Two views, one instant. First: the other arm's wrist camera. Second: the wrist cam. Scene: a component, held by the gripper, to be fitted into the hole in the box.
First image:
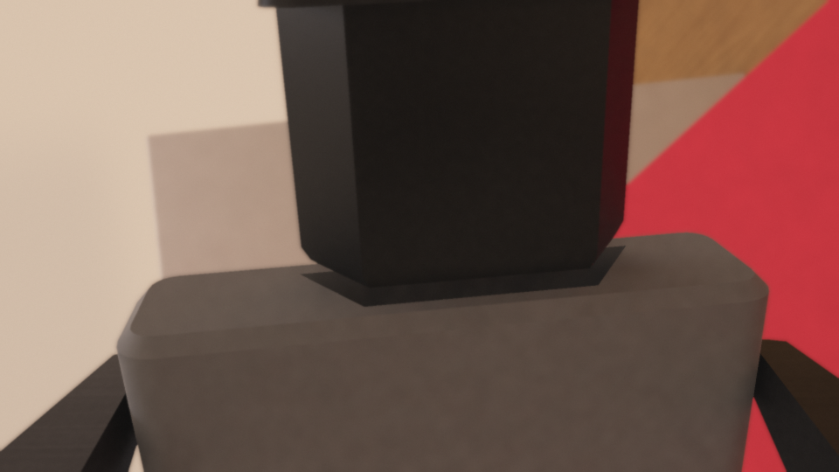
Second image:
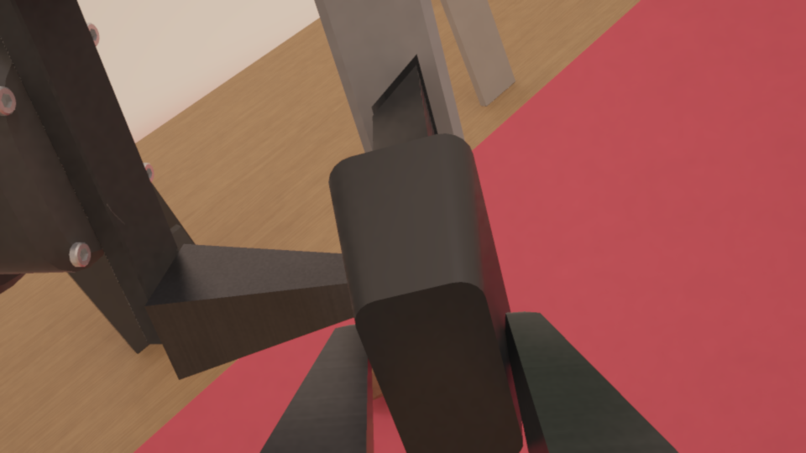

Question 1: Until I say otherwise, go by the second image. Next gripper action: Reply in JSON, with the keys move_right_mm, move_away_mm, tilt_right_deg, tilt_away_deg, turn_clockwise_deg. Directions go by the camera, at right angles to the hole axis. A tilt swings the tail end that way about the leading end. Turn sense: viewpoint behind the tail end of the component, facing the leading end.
{"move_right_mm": 0.2, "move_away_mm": 0.1, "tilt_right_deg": 0, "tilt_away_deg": 0, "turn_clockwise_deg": 0}
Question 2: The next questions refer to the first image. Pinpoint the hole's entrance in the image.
(474, 276)
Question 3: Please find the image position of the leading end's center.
(473, 261)
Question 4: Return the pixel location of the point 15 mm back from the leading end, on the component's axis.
(471, 127)
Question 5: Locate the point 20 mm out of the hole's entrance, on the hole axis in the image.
(471, 97)
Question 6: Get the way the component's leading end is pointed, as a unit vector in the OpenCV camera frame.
[0.04, 0.93, 0.37]
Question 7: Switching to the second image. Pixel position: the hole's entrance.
(417, 163)
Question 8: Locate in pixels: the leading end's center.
(417, 168)
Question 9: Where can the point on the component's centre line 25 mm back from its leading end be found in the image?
(427, 252)
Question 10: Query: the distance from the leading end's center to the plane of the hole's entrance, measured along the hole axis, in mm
1.9
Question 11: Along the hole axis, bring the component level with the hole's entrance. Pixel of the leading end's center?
(416, 163)
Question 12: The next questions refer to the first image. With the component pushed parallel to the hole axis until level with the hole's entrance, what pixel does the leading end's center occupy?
(473, 277)
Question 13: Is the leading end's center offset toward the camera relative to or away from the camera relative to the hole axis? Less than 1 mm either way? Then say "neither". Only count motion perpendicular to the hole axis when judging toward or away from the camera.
neither
